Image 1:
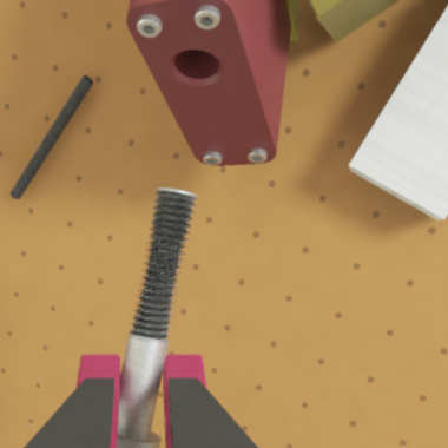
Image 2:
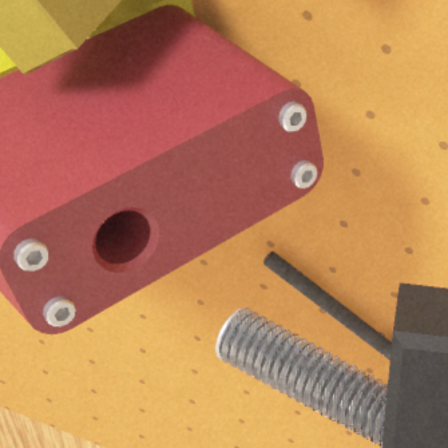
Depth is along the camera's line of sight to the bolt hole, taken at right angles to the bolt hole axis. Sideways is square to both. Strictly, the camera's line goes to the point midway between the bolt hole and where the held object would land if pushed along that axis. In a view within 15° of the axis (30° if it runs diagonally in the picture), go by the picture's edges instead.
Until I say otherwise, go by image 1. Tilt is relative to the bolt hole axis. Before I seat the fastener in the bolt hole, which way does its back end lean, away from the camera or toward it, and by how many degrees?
Away from the camera, by 21 degrees.
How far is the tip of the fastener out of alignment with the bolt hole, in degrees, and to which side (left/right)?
2 degrees, right
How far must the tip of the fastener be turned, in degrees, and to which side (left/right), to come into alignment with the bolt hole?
2 degrees, left
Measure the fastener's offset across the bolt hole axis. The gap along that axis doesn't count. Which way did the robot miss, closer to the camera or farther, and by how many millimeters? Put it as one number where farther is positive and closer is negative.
+1.0 mm
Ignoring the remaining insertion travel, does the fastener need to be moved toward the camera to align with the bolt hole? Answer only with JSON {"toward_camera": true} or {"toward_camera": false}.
{"toward_camera": true}
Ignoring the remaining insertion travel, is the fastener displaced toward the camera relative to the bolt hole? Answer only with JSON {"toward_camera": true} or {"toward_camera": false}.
{"toward_camera": false}
